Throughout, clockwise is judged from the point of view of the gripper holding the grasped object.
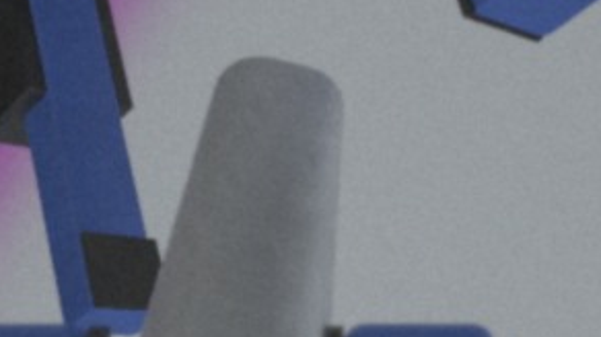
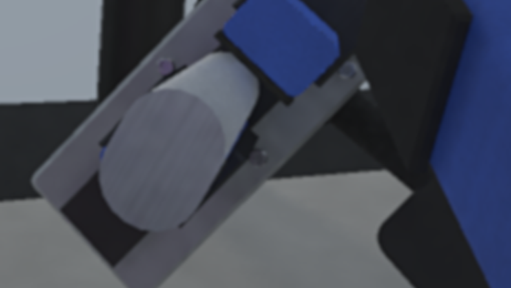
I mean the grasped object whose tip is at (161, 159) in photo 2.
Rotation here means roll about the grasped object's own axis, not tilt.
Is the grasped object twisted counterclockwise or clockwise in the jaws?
clockwise
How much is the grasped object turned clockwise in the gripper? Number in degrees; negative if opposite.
+14
